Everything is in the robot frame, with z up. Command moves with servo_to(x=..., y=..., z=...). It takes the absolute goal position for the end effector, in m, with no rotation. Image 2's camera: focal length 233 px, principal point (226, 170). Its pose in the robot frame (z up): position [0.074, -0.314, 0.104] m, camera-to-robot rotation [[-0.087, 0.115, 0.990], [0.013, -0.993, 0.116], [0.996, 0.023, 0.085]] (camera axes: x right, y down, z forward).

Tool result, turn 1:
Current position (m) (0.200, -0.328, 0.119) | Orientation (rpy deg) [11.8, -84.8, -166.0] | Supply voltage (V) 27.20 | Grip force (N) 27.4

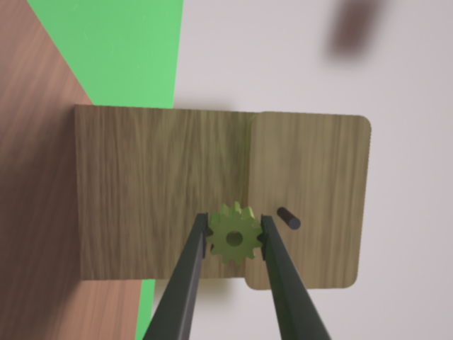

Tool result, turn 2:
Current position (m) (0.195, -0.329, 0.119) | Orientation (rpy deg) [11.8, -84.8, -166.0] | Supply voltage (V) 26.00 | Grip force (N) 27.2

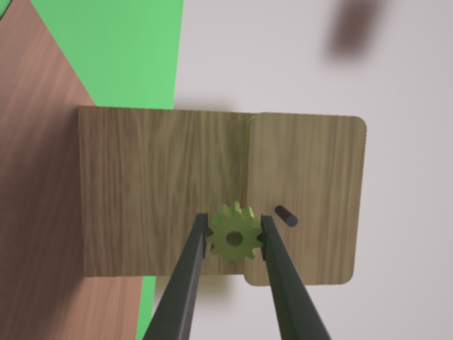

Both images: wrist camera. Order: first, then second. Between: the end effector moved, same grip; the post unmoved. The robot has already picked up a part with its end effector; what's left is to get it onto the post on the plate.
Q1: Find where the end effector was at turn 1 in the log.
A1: (0.200, -0.328, 0.119)
